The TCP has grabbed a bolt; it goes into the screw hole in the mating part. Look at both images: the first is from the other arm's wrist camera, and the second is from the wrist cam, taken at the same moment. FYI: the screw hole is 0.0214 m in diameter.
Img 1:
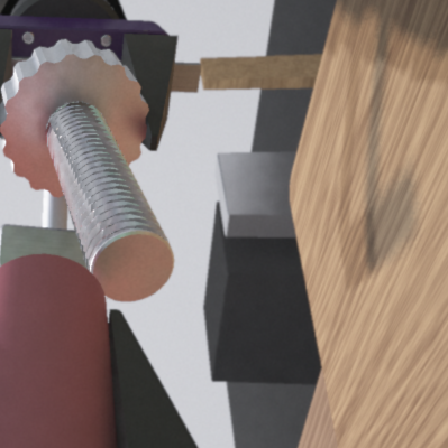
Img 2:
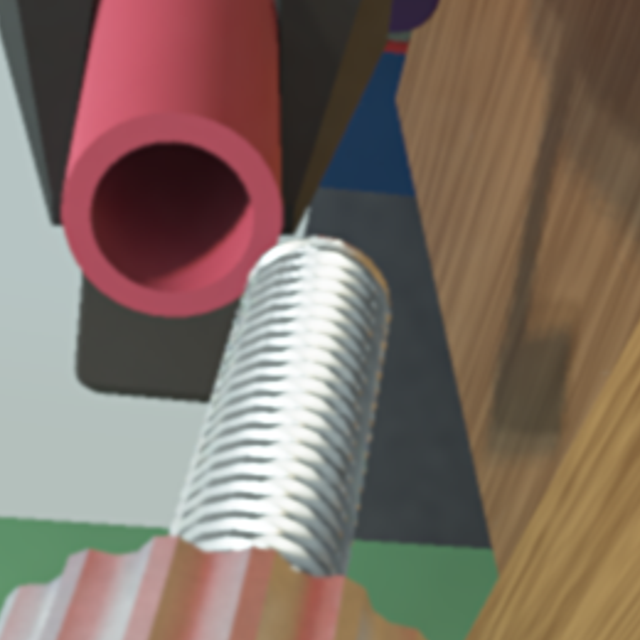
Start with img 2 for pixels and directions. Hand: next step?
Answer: Swing the bolt's tail end 8.6° right, pivoting on its tip. Move the bolt 19 mm left and 10 mm to the near side. Then guide it straight in.
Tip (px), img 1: (133, 269)
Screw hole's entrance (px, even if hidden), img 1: (42, 307)
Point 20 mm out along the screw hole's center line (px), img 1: (45, 260)
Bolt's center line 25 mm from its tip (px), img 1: (110, 215)
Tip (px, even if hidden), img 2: (317, 302)
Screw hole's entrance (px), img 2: (171, 219)
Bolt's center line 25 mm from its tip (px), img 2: (292, 407)
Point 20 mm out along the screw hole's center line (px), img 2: (165, 300)
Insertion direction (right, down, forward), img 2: [0.03, -0.71, 0.71]
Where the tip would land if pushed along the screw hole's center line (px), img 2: (316, 285)
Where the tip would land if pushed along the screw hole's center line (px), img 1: (134, 279)
